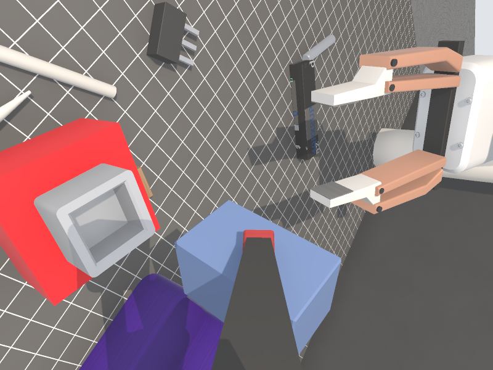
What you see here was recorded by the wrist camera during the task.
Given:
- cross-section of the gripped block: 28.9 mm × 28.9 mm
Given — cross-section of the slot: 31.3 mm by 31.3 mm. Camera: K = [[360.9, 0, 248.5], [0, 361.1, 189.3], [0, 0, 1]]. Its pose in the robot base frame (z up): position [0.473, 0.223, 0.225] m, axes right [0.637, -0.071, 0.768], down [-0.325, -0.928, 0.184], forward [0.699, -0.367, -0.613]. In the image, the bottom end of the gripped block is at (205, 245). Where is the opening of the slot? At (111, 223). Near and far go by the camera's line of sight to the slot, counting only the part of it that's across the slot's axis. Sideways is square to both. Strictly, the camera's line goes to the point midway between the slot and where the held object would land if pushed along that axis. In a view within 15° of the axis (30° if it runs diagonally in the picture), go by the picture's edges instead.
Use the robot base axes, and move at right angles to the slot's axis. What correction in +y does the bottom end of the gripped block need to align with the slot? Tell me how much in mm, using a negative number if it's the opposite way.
-9.0
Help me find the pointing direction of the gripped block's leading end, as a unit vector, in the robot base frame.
[-0.04, 0.23, -0.97]
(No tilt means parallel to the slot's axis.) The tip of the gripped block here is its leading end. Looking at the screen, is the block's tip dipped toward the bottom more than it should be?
No
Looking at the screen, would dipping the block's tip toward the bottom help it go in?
Yes
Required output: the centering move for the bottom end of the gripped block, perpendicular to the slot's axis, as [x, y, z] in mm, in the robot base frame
[-0.7, -9.0, 0.0]
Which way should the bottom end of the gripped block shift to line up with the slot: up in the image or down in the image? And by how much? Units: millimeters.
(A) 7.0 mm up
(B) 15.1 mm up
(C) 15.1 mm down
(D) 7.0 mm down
D
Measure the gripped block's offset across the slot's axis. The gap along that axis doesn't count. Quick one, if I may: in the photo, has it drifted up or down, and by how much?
Up, 7.0 mm
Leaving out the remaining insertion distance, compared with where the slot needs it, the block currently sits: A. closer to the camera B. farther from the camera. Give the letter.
A
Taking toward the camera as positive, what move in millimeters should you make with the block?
-5.7 mm
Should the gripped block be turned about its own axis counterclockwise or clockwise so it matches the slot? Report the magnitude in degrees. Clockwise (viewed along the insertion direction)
0°
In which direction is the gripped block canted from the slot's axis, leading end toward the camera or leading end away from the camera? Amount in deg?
Toward, 11°
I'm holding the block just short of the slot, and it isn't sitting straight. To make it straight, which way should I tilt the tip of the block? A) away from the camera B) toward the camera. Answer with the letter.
A
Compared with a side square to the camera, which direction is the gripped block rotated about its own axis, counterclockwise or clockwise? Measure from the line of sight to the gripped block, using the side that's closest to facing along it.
Clockwise
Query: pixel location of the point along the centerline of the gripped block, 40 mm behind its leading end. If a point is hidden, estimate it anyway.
(290, 299)
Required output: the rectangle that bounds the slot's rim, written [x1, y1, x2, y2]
[71, 183, 145, 264]
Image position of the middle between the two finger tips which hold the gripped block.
(258, 270)
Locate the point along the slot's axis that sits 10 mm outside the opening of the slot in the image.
(122, 227)
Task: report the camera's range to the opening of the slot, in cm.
20.3 cm
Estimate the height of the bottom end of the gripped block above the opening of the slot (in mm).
71.6 mm
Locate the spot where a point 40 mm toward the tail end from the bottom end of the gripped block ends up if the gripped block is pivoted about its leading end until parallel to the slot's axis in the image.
(290, 280)
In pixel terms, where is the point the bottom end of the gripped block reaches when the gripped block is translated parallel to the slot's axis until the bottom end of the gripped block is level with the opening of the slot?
(109, 207)
